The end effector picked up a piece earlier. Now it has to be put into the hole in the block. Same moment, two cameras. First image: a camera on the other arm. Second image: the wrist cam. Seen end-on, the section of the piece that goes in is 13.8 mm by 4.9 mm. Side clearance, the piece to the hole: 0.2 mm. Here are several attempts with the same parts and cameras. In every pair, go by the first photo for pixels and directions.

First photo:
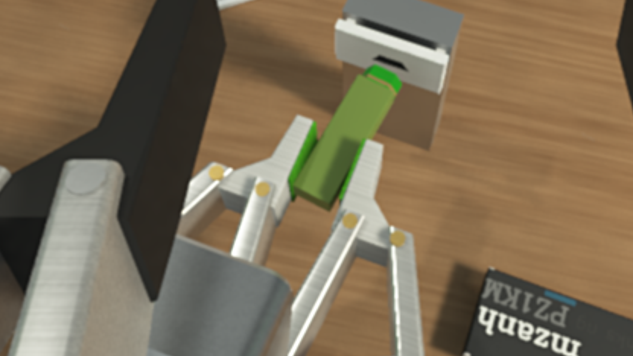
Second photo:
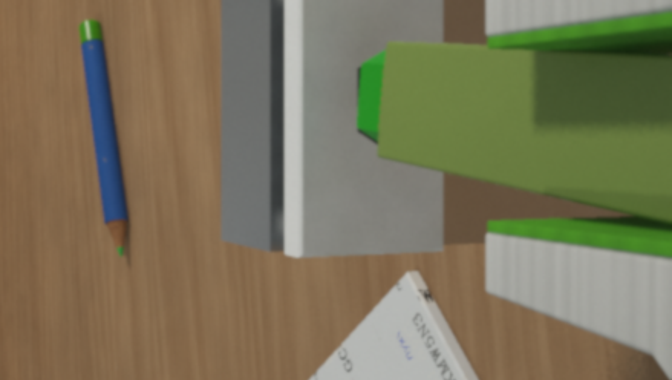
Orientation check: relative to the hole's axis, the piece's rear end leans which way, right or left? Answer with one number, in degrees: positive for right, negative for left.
-7
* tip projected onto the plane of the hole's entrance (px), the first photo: (391,55)
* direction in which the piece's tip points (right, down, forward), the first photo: [0.44, -0.73, 0.52]

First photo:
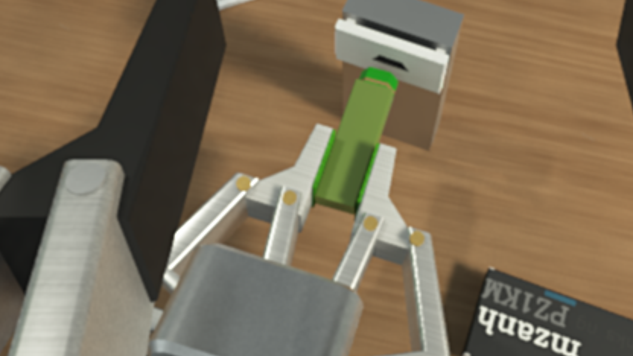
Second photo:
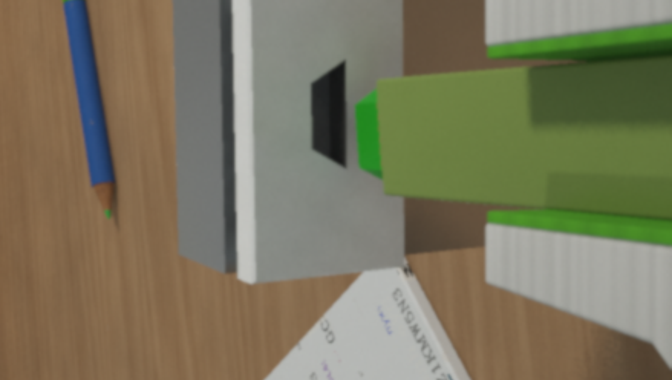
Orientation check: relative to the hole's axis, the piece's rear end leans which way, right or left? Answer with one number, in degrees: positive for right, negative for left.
3
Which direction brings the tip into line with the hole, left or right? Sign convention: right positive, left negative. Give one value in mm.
2
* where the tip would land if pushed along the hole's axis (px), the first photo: (383,65)
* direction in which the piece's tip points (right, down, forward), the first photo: [0.27, -0.80, 0.54]

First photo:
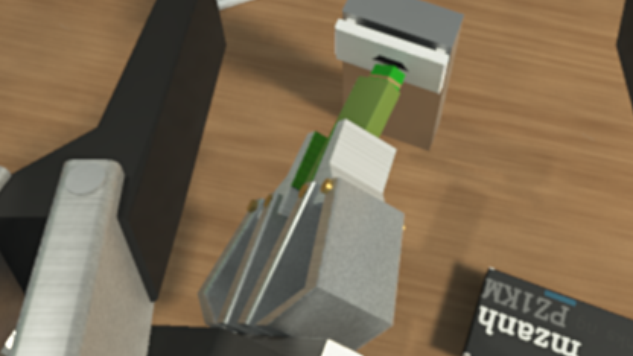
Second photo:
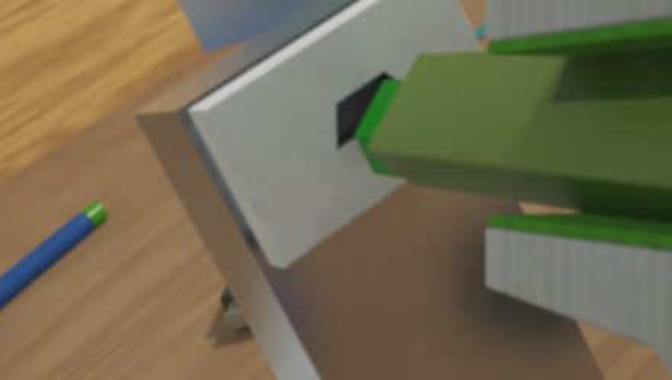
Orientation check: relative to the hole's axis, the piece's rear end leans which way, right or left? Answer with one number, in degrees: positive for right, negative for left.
-4
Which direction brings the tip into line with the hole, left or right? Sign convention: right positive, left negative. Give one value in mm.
0
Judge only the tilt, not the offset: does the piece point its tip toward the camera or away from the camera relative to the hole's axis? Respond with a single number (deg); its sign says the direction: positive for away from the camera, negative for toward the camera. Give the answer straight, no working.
-2
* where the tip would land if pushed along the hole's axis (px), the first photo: (389,64)
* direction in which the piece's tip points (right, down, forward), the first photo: [0.39, -0.78, 0.50]

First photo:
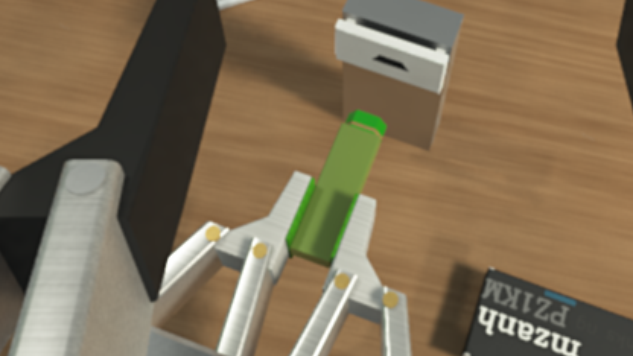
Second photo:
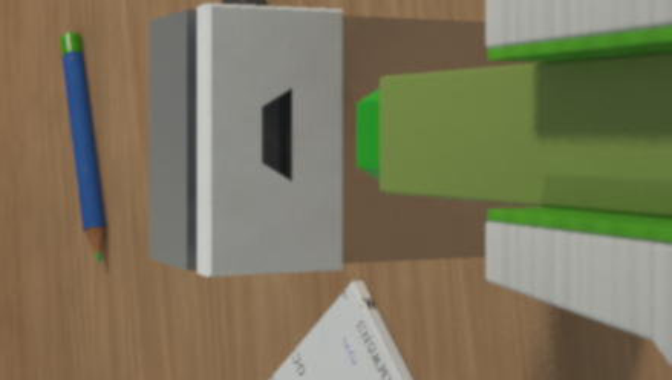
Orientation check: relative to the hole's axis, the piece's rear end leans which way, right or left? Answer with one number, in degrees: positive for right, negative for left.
0
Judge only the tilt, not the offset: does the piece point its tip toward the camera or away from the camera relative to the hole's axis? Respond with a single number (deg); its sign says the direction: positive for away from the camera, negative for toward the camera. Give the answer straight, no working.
0
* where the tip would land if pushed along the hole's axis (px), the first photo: (390,62)
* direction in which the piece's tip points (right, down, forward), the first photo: [0.32, -0.78, 0.53]

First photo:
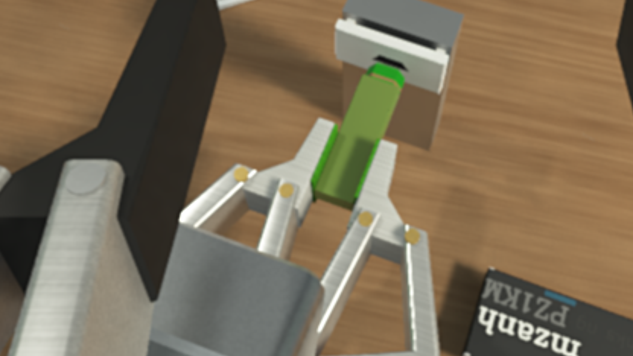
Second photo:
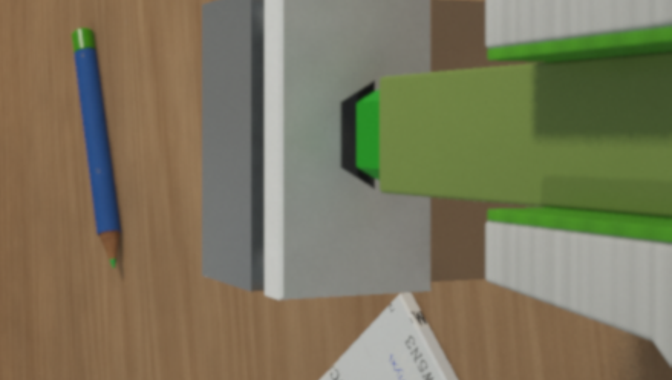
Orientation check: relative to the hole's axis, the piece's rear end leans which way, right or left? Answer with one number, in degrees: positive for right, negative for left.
0
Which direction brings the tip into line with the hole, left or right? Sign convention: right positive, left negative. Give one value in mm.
0
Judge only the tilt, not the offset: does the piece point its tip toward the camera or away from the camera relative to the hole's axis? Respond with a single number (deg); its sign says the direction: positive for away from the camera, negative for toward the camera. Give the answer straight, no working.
0
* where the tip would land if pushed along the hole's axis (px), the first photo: (390,62)
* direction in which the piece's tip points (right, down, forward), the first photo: [0.32, -0.78, 0.53]
